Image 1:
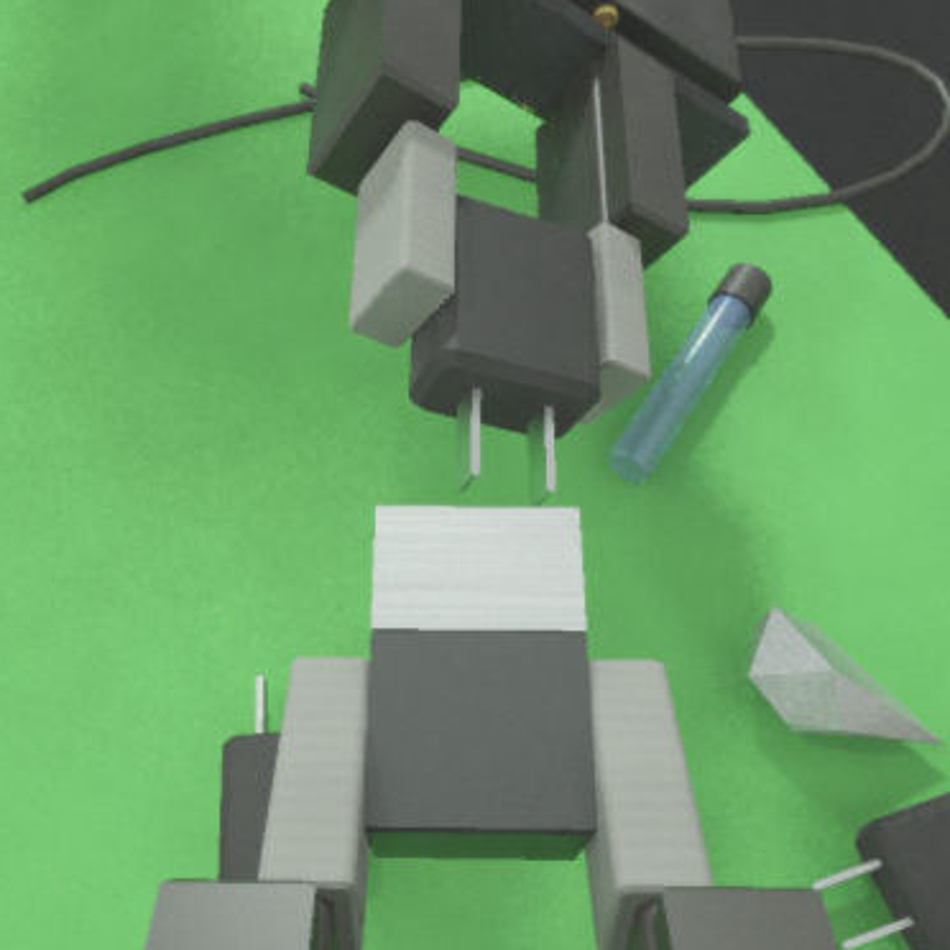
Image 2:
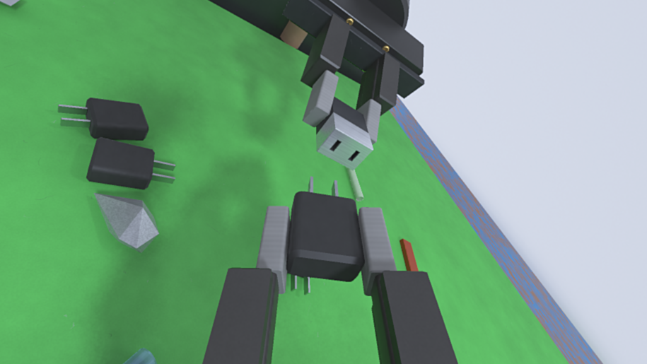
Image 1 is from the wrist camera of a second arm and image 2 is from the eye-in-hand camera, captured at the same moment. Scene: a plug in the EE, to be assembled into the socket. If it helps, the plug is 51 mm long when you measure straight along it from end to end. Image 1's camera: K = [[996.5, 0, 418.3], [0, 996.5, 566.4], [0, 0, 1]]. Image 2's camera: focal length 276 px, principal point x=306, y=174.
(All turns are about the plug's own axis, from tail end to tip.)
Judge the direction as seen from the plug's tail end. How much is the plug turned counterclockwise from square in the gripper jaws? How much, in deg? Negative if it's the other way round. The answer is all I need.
-11

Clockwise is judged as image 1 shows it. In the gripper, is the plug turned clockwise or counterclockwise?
Counterclockwise

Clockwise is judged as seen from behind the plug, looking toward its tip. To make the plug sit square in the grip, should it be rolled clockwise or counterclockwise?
Counterclockwise

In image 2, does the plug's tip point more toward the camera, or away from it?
Away
